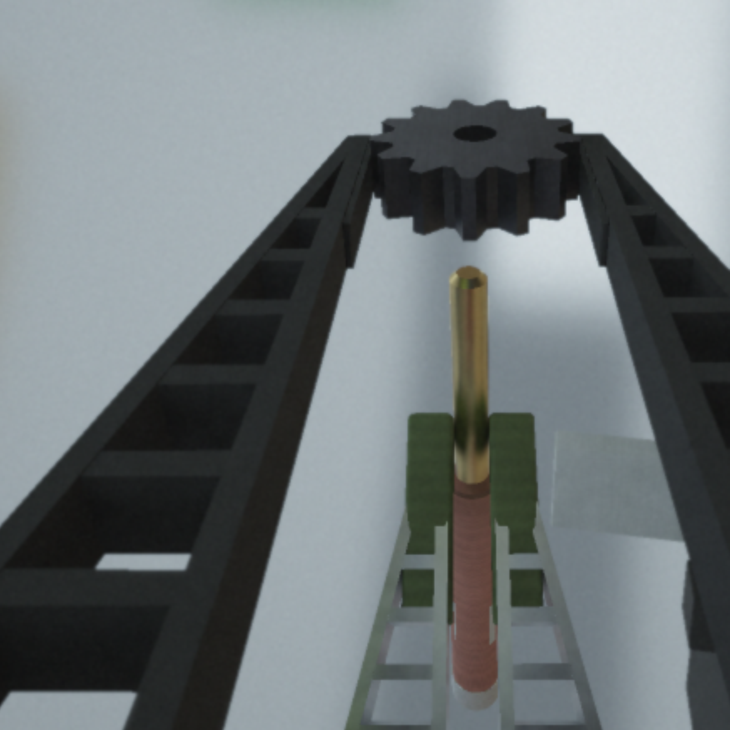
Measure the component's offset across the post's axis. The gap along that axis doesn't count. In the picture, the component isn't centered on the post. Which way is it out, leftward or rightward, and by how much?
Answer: Rightward, 2 mm
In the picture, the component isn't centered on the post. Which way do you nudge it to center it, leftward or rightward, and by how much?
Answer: Leftward, 2 mm
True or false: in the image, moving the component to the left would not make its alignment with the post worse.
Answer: True
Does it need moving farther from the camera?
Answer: No.
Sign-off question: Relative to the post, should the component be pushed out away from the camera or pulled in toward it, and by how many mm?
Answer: In toward the camera, 2 mm
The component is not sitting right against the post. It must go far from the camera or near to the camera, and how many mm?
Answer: Near to the camera, by 2 mm.
